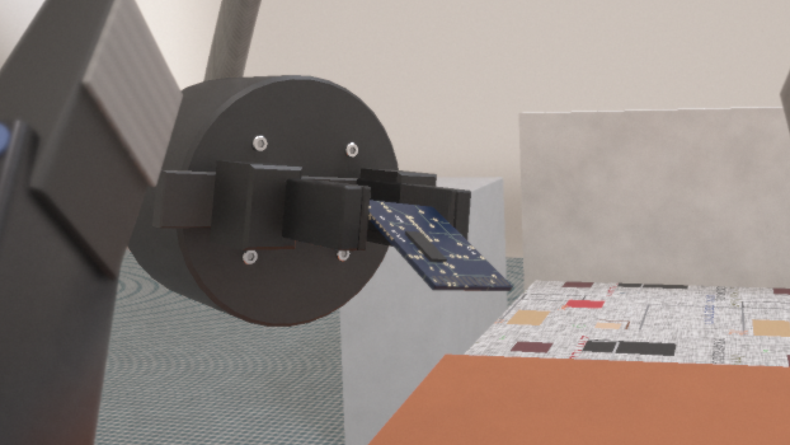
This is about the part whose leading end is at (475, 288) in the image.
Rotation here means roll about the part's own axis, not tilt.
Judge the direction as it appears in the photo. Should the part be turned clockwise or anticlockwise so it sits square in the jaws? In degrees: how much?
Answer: Anticlockwise, 4.6°

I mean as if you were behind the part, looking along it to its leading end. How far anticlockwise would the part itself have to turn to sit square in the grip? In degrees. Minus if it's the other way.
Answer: -4.6

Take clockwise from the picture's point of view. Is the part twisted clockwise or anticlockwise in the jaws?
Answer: Clockwise
